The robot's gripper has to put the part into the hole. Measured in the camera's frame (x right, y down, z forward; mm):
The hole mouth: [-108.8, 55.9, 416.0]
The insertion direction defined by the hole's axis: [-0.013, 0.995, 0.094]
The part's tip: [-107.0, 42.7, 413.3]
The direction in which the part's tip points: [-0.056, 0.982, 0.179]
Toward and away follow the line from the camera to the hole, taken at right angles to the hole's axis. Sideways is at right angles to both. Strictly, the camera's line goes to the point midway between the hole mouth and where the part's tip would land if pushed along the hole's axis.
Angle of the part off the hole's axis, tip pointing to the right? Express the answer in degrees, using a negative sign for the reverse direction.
-1
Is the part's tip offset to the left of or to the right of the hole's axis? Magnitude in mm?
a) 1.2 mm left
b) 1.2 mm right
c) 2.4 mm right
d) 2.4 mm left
b
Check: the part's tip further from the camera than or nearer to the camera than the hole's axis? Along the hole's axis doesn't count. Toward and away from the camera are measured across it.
Nearer
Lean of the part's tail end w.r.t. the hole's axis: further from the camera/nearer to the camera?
Nearer
